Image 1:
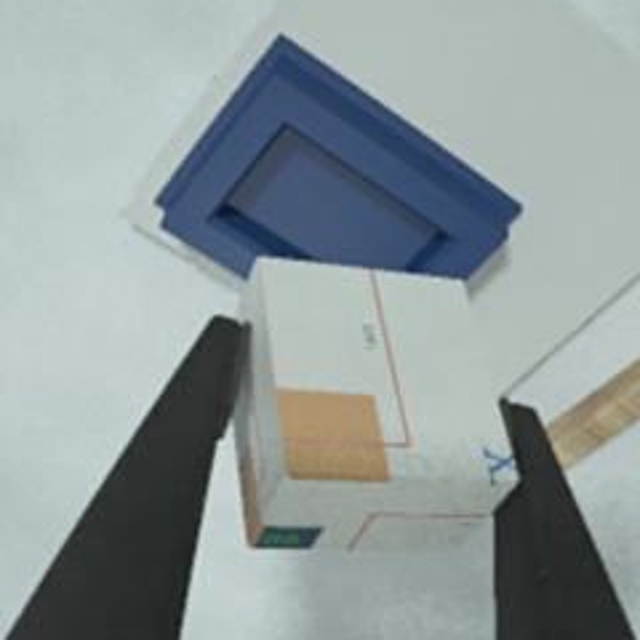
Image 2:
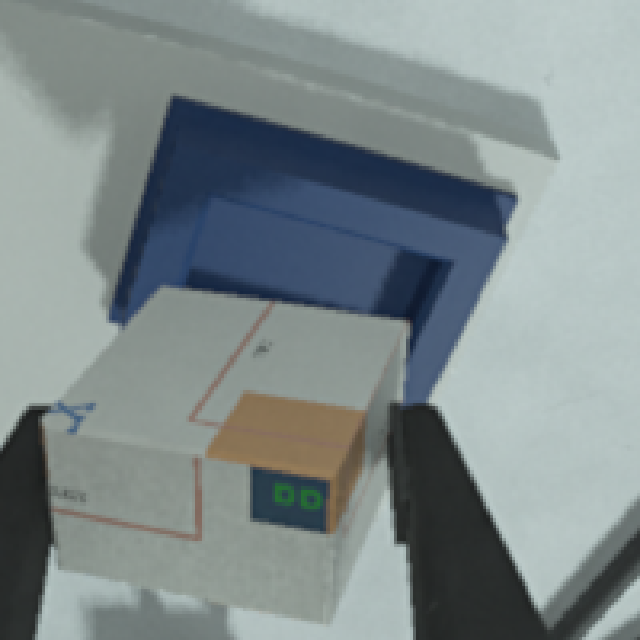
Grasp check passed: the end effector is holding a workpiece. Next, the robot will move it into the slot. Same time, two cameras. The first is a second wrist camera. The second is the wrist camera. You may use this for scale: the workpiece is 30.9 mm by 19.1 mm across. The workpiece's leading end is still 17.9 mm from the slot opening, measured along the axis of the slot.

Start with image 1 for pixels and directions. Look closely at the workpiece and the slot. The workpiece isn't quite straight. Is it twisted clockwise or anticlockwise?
anticlockwise
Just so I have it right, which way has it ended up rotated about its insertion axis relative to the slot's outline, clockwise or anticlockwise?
Anticlockwise
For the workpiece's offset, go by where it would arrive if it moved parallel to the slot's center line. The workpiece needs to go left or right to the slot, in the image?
Left
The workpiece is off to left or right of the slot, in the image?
Right
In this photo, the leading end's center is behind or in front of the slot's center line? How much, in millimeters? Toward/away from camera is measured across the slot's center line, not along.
behind, 2 mm
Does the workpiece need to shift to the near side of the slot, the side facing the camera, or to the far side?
near
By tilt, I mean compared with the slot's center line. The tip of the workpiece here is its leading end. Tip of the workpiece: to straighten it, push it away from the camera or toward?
Away
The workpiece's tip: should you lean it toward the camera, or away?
away
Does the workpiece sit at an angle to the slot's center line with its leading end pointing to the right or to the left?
left
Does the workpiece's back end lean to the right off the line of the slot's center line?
yes
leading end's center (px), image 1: (341, 308)
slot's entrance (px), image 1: (332, 231)
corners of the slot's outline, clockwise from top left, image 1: (286, 130), (451, 242), (373, 321), (213, 221)
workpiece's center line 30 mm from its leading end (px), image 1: (375, 486)
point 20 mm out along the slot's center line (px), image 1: (321, 306)
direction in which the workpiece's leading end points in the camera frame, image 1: [-0.20, -0.81, 0.56]
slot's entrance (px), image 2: (306, 294)
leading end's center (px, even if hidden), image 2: (282, 370)
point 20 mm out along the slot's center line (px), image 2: (307, 387)
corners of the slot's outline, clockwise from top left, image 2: (212, 201), (444, 265), (391, 379), (172, 323)
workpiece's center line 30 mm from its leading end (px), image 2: (200, 502)
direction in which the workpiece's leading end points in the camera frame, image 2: [0.27, -0.49, 0.83]
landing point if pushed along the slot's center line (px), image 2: (283, 289)
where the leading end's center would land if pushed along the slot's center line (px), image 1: (348, 241)
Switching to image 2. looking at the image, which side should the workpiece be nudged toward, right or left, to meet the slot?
right
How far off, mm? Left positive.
3 mm
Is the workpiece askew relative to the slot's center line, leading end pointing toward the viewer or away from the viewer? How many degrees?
away, 10°
